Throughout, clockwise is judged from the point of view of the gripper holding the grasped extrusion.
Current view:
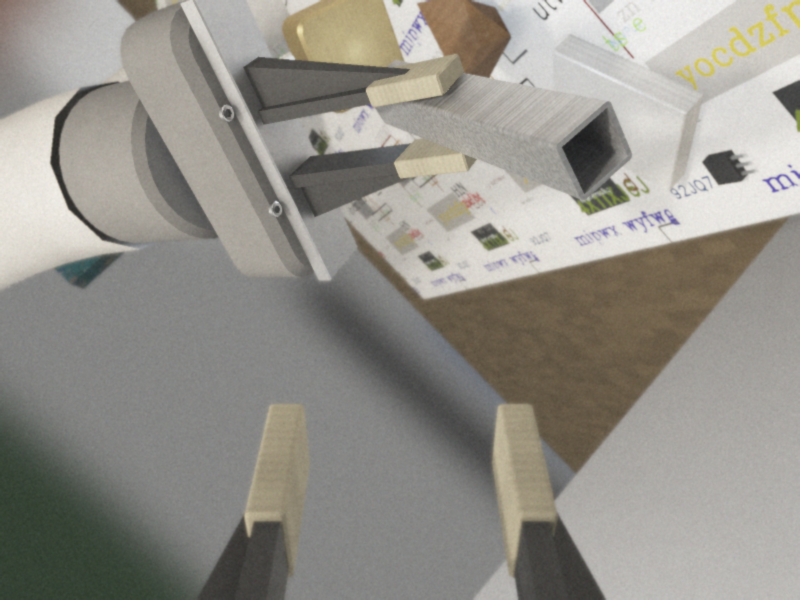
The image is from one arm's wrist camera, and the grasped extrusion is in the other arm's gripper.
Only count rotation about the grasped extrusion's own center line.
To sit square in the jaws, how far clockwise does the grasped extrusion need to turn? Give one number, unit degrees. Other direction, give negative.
-12

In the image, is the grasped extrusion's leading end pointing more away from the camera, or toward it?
toward

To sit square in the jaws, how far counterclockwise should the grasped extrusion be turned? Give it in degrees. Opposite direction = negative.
12
